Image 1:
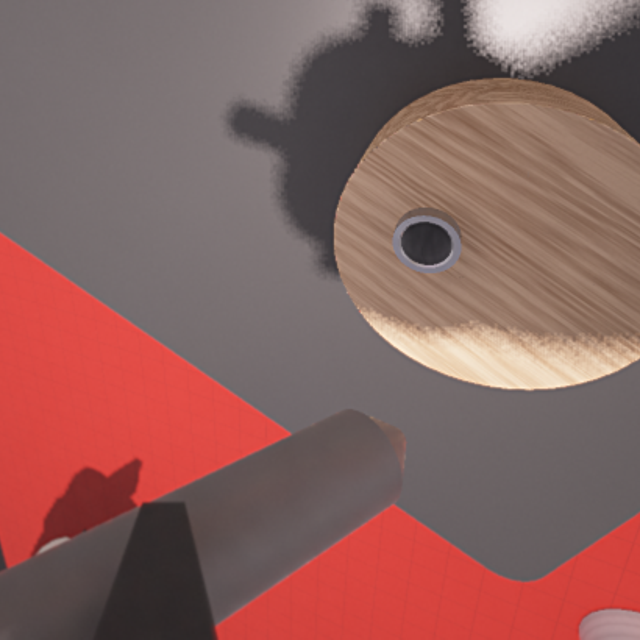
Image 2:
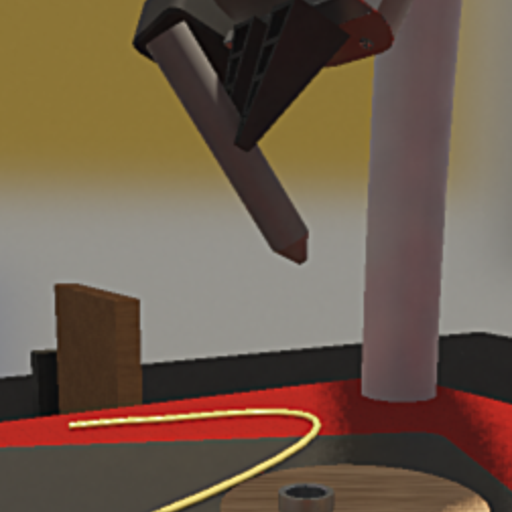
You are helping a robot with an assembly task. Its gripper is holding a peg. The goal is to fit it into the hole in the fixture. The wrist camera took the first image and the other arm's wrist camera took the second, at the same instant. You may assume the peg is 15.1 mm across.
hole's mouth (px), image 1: [425, 245]
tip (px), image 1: [397, 437]
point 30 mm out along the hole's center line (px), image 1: [418, 293]
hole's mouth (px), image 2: [306, 491]
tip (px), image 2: [303, 261]
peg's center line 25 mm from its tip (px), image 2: [267, 202]
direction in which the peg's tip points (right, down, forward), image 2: [0.50, 0.80, 0.32]
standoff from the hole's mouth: 86 mm
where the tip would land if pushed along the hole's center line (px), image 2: [300, 487]
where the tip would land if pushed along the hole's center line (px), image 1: [428, 233]
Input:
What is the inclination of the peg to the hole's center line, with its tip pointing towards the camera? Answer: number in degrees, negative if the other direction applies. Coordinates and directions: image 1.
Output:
-10
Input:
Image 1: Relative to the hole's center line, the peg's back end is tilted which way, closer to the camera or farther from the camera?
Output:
closer
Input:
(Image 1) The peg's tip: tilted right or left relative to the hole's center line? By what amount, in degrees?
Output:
31° right
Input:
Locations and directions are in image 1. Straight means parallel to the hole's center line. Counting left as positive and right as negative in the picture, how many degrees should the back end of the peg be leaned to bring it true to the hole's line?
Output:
-31°
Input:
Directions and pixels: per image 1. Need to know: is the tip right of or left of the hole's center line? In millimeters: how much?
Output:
0 mm
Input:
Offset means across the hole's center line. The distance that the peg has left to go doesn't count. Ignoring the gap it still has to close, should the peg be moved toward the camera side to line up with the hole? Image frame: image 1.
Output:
No
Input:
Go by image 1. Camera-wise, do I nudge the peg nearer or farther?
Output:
farther
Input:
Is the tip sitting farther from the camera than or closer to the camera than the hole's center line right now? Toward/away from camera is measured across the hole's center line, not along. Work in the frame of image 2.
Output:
farther
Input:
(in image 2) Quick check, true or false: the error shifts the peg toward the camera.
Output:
False
